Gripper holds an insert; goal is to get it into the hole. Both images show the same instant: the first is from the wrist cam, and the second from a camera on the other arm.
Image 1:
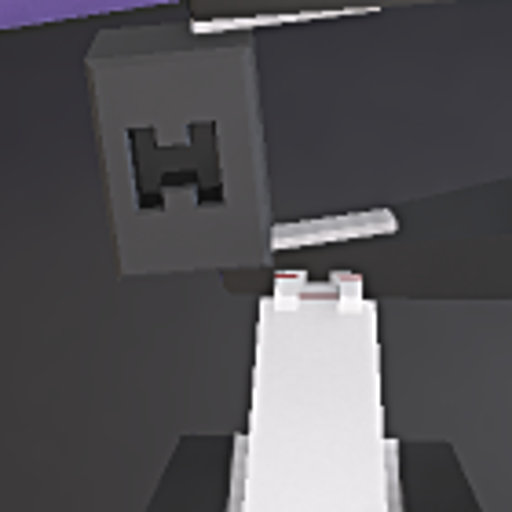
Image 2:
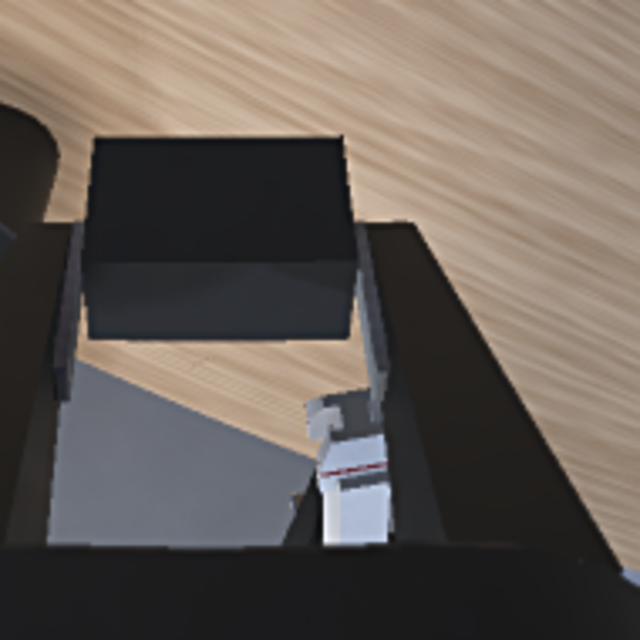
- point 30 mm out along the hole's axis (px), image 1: (156, 263)

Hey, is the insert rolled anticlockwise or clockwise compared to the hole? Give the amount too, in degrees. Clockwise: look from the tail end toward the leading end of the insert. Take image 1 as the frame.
6° clockwise

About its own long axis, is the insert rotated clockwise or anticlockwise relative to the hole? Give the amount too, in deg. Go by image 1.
6° clockwise
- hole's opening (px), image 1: (174, 168)
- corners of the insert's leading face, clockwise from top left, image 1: (290, 270), (346, 272), (344, 319), (289, 317)

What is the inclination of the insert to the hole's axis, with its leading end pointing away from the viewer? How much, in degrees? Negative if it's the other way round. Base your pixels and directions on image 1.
-5

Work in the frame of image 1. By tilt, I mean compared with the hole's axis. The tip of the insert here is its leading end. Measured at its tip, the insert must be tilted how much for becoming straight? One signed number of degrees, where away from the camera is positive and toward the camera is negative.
+5°
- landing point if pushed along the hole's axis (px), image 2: (360, 381)

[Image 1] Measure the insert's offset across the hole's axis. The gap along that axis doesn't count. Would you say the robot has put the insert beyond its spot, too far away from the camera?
Yes

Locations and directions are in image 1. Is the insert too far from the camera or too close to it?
Too far from the camera, by 14.5 mm.
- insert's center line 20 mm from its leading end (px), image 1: (316, 380)
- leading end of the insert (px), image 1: (317, 295)
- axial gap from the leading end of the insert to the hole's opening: 7.1 mm
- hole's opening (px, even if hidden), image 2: (216, 277)

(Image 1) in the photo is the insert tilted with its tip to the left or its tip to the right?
right

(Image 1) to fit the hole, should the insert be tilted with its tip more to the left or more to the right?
left
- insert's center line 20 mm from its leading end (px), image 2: (354, 488)
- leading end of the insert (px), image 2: (355, 414)
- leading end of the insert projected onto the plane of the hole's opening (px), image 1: (316, 272)
